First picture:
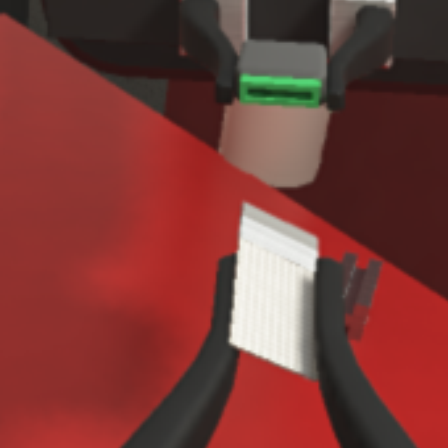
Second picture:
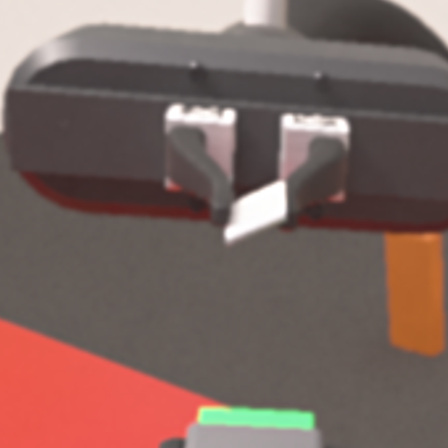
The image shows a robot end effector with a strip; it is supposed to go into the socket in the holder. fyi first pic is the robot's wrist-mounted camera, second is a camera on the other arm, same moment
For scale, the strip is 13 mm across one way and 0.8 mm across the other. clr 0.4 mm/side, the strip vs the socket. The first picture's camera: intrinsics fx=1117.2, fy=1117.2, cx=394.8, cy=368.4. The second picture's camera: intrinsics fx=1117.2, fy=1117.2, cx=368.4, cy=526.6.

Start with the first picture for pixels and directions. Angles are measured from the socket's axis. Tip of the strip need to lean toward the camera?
No

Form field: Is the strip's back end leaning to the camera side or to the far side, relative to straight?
The back end leans 10° to the far side.

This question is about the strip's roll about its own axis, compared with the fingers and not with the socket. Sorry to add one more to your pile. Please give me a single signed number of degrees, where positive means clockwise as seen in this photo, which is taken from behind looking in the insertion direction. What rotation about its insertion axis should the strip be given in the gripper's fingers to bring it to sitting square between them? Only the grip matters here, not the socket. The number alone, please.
-27

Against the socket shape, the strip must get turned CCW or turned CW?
CCW

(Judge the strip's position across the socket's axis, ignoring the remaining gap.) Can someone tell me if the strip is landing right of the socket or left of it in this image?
It's landing right of it.

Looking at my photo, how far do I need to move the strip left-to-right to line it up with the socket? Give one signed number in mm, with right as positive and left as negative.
-2 mm
